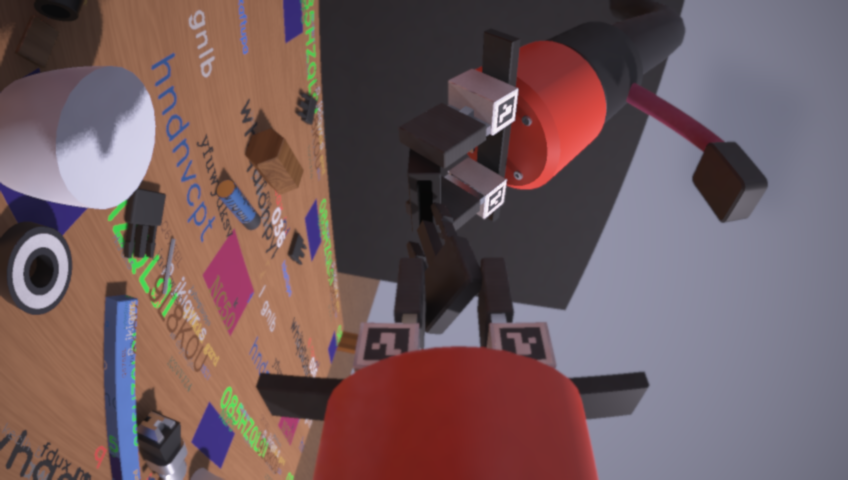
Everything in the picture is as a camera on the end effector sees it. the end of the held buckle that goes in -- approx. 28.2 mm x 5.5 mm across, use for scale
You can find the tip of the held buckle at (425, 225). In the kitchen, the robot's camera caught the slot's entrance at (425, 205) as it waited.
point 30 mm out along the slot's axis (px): (423, 263)
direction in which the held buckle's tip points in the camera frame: [-0.24, -0.70, 0.68]
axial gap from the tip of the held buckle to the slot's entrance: 5.9 mm
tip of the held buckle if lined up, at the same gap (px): (425, 215)
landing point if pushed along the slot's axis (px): (425, 215)
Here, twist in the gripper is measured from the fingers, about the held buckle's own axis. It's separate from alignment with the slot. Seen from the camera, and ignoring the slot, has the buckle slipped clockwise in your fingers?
Yes
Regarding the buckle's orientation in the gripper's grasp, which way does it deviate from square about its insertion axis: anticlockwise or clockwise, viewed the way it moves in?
Clockwise
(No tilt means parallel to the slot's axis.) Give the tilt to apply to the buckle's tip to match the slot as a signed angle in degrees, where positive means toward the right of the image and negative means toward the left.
+15.0°
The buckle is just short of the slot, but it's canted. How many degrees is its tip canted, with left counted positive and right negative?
+15.0°
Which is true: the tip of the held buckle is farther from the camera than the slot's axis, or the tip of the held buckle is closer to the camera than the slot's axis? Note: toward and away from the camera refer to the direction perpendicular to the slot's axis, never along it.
farther
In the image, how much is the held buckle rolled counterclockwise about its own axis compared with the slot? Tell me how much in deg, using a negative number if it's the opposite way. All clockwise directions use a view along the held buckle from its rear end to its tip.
-31.1
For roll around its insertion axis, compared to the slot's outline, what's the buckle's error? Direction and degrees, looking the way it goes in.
Clockwise 31.1°
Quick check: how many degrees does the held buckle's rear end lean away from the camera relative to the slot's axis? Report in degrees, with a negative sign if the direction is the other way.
-5.2
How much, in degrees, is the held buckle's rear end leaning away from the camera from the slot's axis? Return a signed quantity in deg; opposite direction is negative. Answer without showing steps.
-5.2
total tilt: 15.9°
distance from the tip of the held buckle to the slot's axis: 6.1 mm
